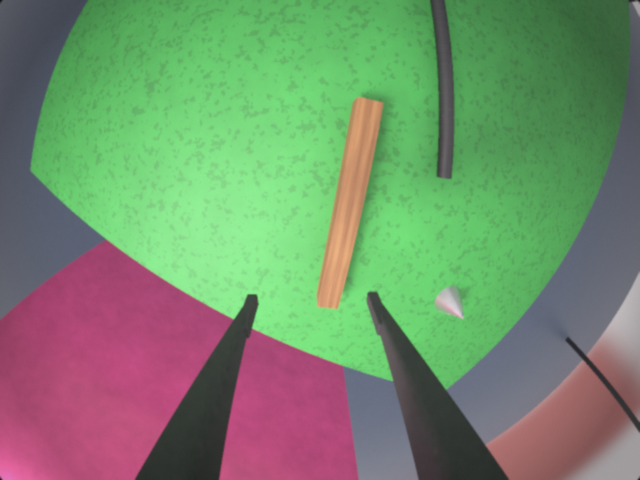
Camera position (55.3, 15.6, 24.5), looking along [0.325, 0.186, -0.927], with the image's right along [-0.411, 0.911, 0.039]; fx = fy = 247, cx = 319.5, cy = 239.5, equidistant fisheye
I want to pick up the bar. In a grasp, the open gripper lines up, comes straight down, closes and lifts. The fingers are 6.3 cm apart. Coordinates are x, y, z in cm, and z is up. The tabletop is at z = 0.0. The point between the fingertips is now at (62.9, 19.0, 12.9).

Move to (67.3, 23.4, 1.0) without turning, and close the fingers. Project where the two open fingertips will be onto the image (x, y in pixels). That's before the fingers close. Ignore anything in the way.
(302, 279) and (359, 277)

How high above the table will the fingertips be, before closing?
1.0 cm

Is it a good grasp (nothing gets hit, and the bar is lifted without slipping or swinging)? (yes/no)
yes
